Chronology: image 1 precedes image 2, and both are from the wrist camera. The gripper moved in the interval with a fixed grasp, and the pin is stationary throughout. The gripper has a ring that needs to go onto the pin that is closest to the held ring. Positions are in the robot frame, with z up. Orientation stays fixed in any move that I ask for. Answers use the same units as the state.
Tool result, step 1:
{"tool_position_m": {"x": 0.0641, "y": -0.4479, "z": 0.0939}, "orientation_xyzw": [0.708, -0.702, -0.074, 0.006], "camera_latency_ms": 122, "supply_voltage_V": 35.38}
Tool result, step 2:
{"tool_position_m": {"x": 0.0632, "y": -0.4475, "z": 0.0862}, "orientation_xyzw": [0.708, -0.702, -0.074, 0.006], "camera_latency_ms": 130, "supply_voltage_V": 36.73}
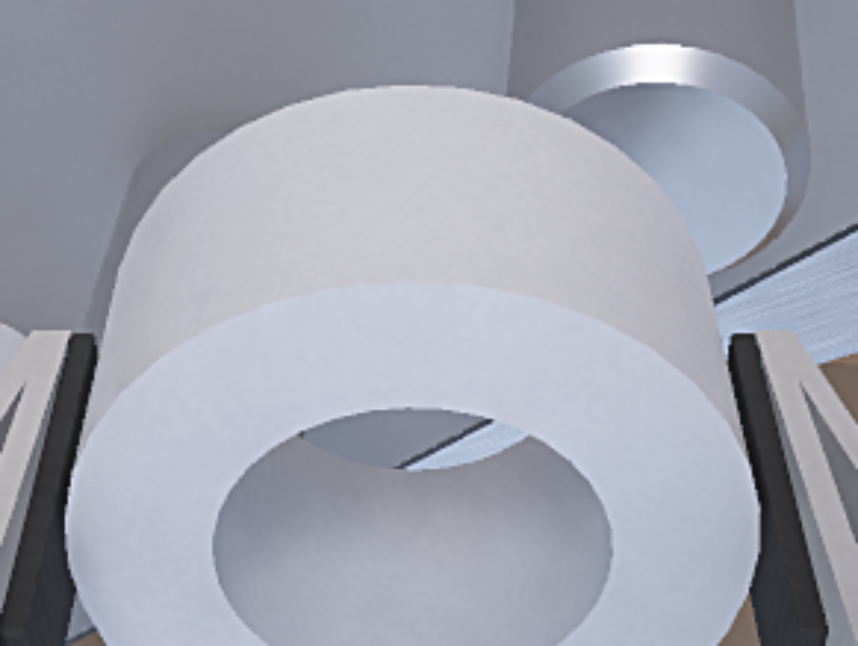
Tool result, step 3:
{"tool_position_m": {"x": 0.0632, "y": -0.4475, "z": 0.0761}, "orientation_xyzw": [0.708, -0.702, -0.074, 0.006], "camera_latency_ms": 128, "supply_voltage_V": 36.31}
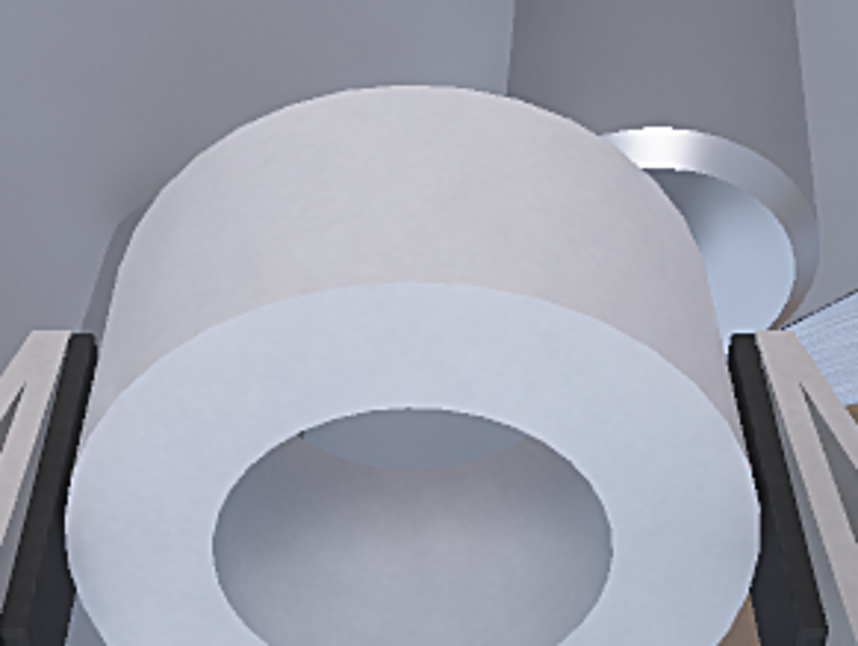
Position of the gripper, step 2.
{"x": 0.0632, "y": -0.4475, "z": 0.0862}
